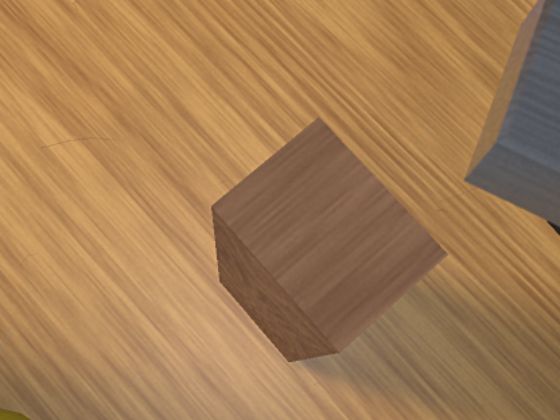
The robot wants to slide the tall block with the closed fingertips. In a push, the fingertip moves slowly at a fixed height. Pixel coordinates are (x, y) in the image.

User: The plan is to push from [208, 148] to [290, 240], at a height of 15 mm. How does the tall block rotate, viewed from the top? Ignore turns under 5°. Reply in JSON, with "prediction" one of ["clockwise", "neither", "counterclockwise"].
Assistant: {"prediction": "clockwise"}
